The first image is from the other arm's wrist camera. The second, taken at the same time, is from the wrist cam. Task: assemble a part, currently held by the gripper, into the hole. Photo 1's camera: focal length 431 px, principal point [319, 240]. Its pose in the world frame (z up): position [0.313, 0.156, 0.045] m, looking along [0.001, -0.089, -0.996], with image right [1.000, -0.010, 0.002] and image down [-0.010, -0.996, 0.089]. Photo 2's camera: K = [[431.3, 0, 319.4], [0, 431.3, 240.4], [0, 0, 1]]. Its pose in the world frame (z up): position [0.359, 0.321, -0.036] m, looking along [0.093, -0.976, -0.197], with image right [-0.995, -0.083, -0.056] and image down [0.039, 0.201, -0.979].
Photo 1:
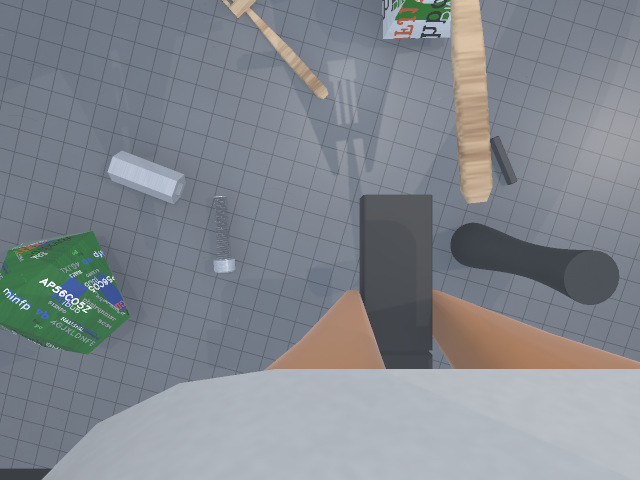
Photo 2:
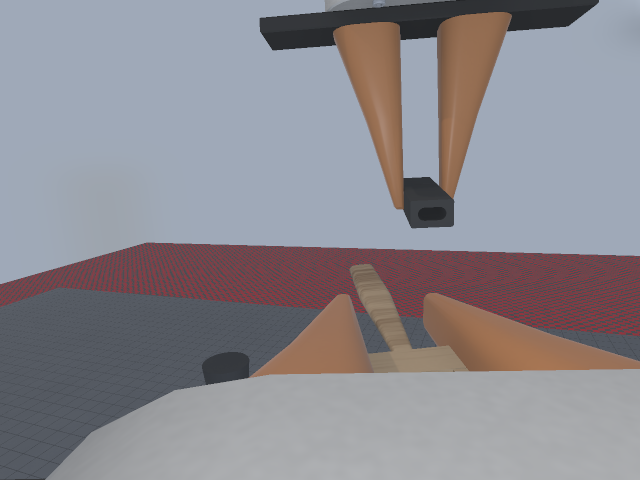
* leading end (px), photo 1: [477, 202]
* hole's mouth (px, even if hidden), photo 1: [394, 197]
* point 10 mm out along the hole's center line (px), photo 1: [394, 155]
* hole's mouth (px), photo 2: [432, 213]
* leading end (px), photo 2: [360, 267]
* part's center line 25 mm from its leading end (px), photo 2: [368, 283]
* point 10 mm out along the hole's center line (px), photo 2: [436, 220]
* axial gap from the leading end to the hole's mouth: 1 mm
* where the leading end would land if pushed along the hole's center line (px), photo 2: [360, 267]
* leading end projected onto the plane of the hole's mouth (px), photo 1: [477, 204]
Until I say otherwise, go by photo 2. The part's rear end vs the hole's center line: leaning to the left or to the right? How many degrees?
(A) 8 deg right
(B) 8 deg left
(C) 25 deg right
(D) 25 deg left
A
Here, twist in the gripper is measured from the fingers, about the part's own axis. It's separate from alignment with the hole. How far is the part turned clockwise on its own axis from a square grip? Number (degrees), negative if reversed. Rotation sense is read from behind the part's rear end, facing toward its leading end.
-5
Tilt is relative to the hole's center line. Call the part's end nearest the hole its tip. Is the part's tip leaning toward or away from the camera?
It's leaning away from the camera.
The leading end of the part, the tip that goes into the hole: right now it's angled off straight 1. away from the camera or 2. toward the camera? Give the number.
1
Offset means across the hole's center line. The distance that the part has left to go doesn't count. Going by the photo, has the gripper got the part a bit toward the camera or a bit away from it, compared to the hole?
A bit away from the camera, 13 mm.
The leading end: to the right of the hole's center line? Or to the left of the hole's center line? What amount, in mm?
32 mm left
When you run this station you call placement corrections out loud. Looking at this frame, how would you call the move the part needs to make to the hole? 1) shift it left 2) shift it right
2
